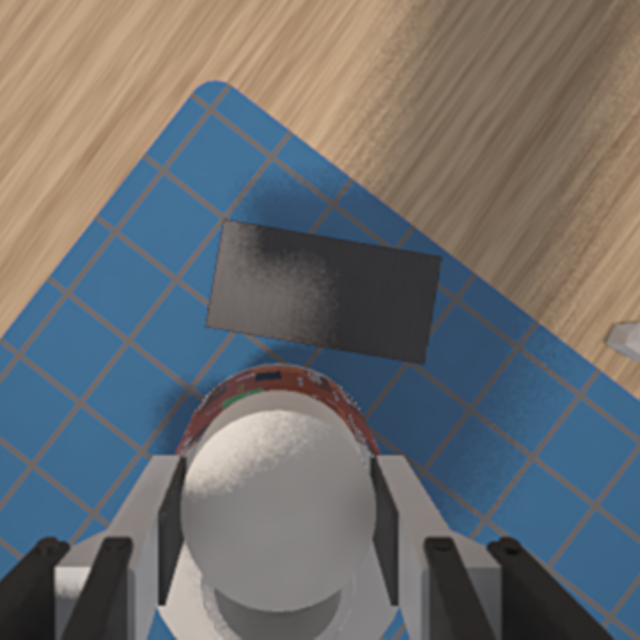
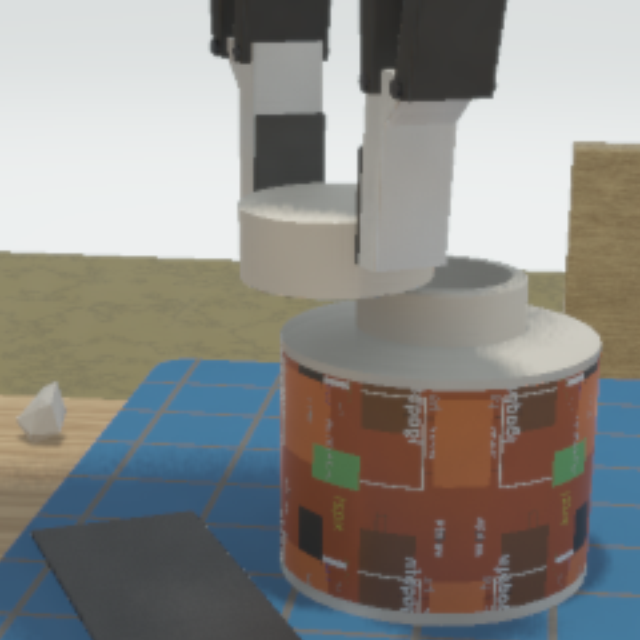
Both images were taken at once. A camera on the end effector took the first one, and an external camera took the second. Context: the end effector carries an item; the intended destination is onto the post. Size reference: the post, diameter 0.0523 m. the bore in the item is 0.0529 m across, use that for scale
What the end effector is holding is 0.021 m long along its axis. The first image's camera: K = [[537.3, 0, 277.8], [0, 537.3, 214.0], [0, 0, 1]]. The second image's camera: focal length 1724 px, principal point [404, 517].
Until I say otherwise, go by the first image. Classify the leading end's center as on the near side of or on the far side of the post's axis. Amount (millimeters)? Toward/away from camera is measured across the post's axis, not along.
near side, 37 mm

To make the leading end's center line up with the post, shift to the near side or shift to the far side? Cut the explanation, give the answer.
far side

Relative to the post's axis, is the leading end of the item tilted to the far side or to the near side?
far side

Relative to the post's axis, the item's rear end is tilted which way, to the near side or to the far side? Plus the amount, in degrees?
near side, 1.8 deg

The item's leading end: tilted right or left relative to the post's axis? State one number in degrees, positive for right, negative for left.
0.0

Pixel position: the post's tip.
[278, 585]

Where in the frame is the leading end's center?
[278, 477]

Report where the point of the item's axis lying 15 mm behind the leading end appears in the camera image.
[278, 499]

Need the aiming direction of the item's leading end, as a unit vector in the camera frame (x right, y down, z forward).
[0.00, 0.05, 1.00]

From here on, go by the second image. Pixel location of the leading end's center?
[337, 274]

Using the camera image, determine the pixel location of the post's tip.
[442, 272]

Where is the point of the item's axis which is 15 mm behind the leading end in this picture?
[336, 223]

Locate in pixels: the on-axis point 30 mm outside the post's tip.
[445, 173]

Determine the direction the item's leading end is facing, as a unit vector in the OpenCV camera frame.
[0.00, 0.93, 0.38]

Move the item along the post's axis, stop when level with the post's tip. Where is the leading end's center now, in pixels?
[337, 286]

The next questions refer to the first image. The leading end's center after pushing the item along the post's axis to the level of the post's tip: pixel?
[278, 472]

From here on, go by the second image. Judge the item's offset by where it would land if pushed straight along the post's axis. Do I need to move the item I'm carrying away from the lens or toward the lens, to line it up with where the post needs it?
I need to move it away from the lens.

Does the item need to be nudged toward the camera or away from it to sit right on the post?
Away from it

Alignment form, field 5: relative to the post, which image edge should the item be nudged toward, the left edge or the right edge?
Right edge
